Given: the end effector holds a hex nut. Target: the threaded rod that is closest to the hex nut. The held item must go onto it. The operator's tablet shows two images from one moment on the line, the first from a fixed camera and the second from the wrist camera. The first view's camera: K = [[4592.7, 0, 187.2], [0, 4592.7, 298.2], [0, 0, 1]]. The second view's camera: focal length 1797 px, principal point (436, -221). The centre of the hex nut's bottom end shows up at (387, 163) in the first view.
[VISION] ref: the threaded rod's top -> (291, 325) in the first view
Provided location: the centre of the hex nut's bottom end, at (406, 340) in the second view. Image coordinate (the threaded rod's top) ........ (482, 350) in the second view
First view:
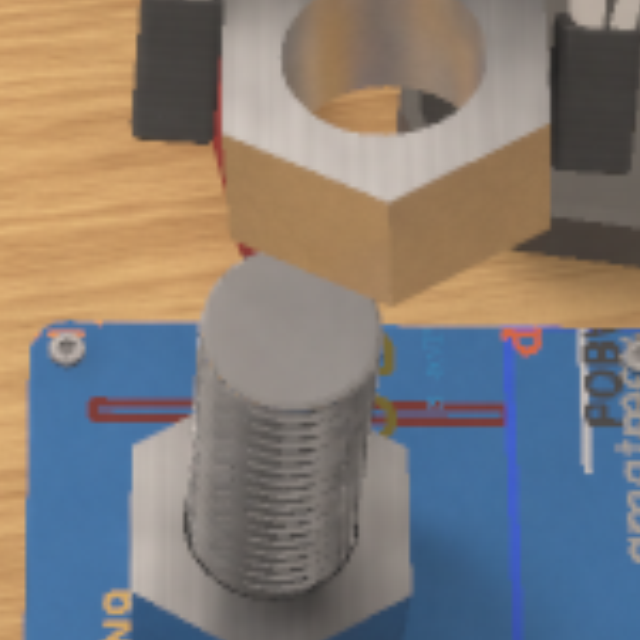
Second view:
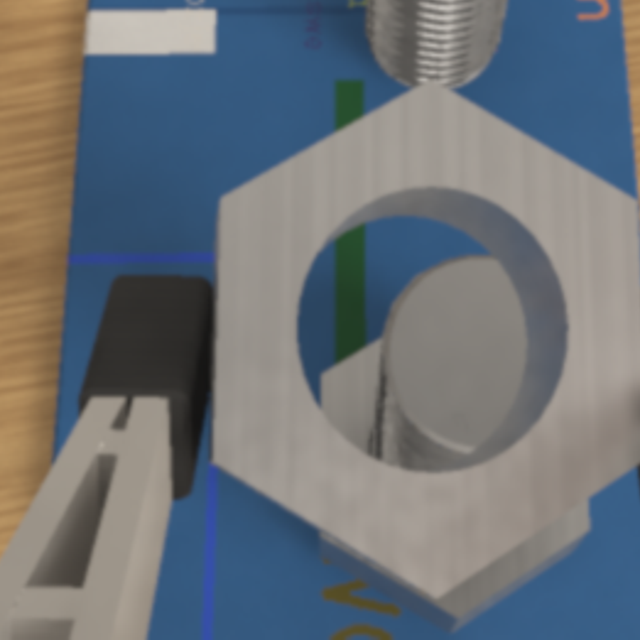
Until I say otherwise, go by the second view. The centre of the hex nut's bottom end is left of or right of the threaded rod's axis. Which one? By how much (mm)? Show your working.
Bottom at (406, 340), threaded rod at (482, 350)
Gap along the axis ≈ 31.5 mm
Pushed straight on, it lands at (396, 409)
Its miss has a component of 86.6 px left
Scale that way ≈ 8.62 px/mm
Offset = 86.6 / 8.62 = 10.0 mm
Answer: Left, 10.0 mm
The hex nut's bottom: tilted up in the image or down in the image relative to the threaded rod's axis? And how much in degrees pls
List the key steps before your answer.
Bottom at (406, 340)
20 mm back along its center line: (433, 326)
If it were straight, that would be at (413, 285)
The difference has a component of 39.2 px down in the image
At about 11.22 px/mm, that's 39.2 / 11.22 = 3.5 mm
Its top leans asin(3.5 / 20) = 10° that way, so its bottom points up in the image
Answer: Up, 10 degrees
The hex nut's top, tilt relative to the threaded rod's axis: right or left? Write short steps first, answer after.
Bottom at (406, 340)
20 mm back along its center line: (433, 326)
If it were straight, that would be at (413, 285)
The difference has a component of 19.5 px right
At about 11.12 px/mm, that's 19.5 / 11.12 = 1.8 mm
Its top leans asin(1.8 / 20) = 5° that way, so its bottom points left
Answer: Right
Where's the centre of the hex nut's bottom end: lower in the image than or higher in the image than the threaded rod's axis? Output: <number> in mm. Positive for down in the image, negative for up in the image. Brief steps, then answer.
Bottom at (406, 340), threaded rod at (482, 350)
Gap along the axis ≈ 31.5 mm
Pushed straight on, it lands at (396, 409)
Its miss has a component of 59.4 px down in the image
Scale that way ≈ 8.88 px/mm
Offset = 59.4 / 8.88 = 6.7 mm
Answer: 6.7
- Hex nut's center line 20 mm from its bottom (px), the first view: (384, 57)
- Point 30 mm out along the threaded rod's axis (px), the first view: (303, 214)
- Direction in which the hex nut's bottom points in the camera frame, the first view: [0.06, 0.60, 0.79]
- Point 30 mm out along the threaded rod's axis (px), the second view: (503, 279)
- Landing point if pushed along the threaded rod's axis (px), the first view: (371, 282)
